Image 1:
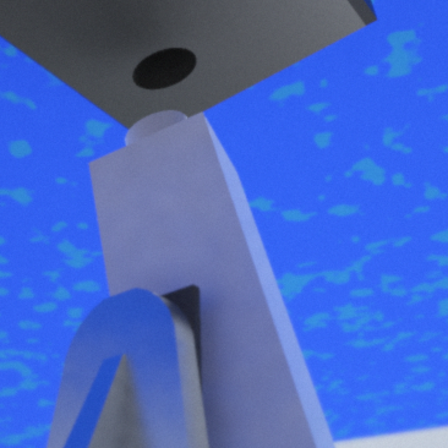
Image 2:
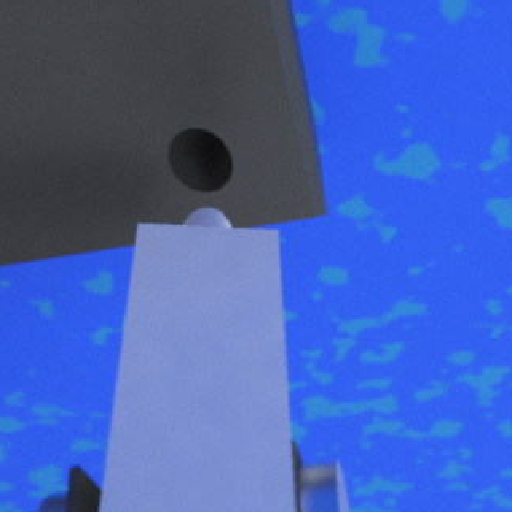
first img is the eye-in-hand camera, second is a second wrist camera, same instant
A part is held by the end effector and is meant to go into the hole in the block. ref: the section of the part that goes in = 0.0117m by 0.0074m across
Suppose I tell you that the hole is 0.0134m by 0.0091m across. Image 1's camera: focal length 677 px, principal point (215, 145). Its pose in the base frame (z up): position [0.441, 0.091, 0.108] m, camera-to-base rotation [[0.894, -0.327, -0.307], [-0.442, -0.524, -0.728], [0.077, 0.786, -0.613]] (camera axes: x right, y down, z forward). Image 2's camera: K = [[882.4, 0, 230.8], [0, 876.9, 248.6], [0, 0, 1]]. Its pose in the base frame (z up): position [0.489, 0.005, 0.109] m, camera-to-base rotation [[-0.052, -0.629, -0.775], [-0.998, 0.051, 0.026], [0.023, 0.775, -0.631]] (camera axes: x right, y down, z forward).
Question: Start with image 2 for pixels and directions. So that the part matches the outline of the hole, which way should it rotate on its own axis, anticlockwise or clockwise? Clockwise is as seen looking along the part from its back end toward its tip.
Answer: Anticlockwise
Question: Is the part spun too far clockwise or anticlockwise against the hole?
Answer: clockwise
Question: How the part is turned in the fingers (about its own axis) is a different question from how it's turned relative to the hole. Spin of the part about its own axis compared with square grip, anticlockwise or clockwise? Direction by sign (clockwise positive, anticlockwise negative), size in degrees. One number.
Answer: 16
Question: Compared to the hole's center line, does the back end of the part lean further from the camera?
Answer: No
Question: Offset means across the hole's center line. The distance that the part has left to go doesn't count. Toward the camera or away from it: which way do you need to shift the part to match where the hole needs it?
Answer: Toward
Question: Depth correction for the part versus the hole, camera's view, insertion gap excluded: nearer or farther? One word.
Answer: nearer
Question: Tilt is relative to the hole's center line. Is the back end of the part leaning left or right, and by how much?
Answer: Left, 2°
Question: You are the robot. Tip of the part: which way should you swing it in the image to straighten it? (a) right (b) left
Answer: b
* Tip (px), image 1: (155, 128)
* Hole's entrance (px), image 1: (164, 69)
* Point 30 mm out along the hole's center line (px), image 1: (170, 205)
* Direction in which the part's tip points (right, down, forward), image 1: [-0.24, -0.70, 0.67]
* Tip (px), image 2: (206, 239)
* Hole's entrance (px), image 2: (200, 161)
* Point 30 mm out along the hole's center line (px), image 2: (200, 334)
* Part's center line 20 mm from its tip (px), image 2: (202, 343)
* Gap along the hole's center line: 12.7 mm
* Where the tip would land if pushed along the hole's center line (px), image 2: (205, 173)
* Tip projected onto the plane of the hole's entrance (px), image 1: (154, 75)
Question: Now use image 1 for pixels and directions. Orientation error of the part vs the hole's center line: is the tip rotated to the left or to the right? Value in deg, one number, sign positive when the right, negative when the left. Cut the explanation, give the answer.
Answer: -9
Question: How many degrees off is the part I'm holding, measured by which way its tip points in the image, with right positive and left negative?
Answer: -9°
